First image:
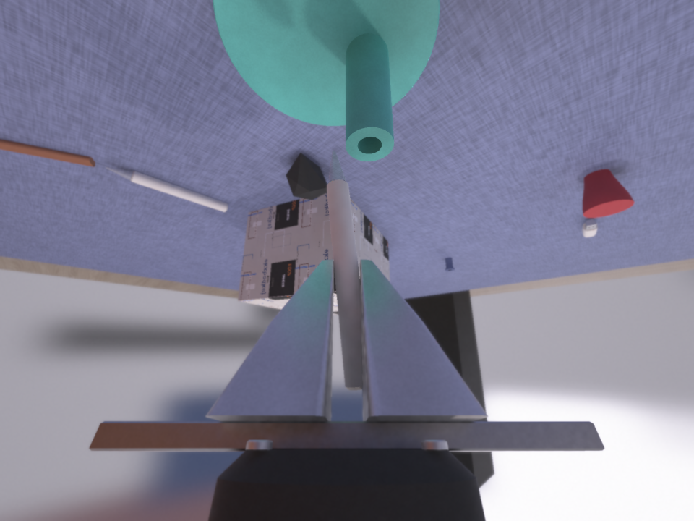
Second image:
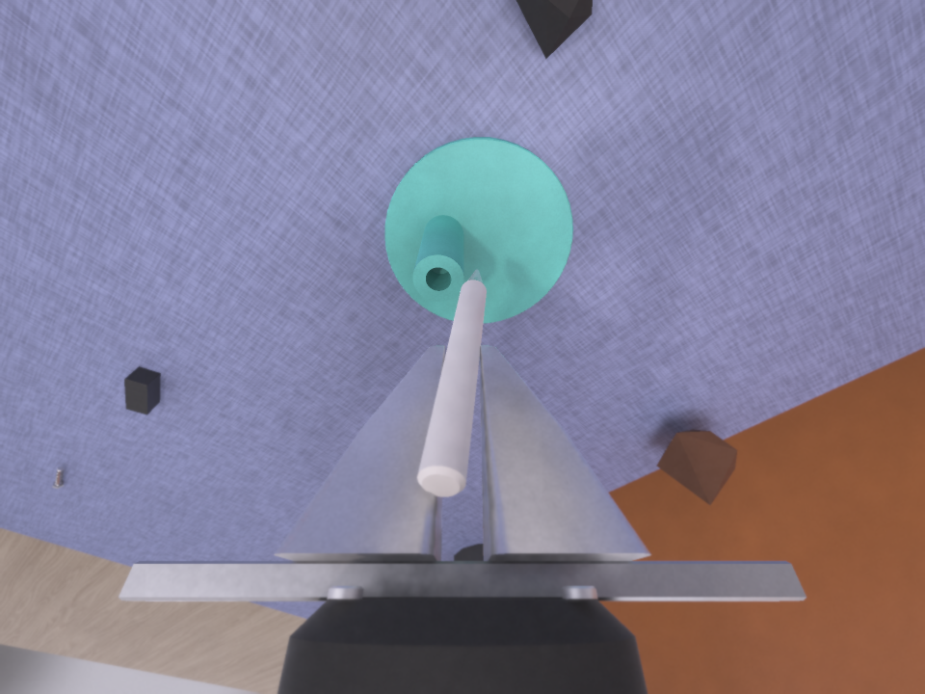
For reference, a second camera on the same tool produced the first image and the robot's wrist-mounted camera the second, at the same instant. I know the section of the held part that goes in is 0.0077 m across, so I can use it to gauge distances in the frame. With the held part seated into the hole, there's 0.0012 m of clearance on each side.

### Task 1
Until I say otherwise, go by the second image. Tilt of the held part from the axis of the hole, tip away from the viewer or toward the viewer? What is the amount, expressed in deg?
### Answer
0°
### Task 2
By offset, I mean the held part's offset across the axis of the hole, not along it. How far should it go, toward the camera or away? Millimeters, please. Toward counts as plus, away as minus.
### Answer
-4 mm
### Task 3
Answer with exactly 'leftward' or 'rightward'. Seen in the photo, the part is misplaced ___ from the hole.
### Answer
rightward
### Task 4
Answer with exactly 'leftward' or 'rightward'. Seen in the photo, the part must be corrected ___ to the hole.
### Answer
leftward
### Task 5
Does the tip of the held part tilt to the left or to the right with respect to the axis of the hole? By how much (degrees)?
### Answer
right, 6°
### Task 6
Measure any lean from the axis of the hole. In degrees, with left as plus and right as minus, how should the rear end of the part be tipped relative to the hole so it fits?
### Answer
-6°
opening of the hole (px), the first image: [369, 145]
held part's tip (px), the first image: [333, 152]
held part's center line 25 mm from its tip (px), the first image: [339, 204]
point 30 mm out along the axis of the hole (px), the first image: [371, 211]
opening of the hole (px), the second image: [438, 279]
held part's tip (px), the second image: [477, 271]
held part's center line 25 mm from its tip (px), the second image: [471, 303]
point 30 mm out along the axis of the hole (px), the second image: [433, 320]
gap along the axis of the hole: 0 mm
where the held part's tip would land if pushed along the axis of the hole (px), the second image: [477, 270]
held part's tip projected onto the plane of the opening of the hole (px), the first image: [333, 151]
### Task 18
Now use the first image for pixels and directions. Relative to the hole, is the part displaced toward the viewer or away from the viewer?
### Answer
Away from the viewer
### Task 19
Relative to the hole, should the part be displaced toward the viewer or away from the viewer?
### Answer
Toward the viewer
